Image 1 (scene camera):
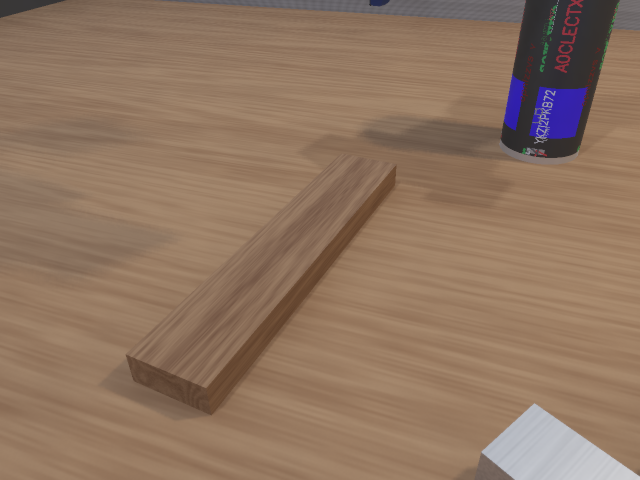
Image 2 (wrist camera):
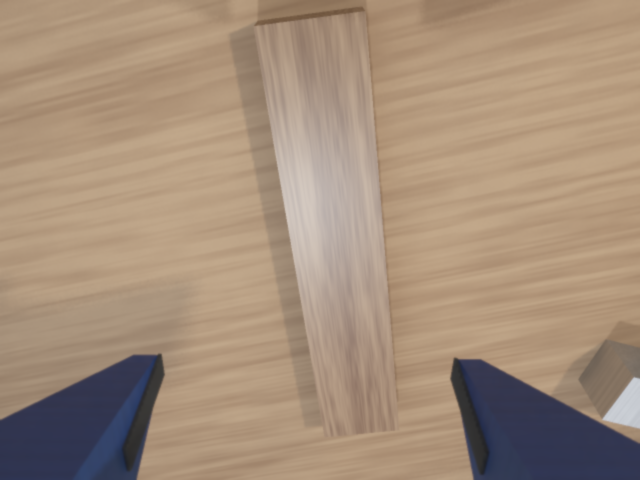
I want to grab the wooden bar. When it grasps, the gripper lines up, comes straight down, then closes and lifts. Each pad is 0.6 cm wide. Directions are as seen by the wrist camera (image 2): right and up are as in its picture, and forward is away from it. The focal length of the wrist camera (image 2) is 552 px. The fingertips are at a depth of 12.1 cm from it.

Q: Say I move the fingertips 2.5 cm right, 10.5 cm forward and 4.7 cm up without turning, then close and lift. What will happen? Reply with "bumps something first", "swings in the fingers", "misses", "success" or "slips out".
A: bumps something first

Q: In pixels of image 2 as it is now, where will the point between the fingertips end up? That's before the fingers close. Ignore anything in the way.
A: [374, 192]

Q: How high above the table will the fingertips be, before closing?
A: 0.4 cm

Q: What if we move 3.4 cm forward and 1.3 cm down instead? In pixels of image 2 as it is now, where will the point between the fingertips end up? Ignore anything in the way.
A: [310, 382]

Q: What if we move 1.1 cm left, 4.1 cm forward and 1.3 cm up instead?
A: [272, 290]
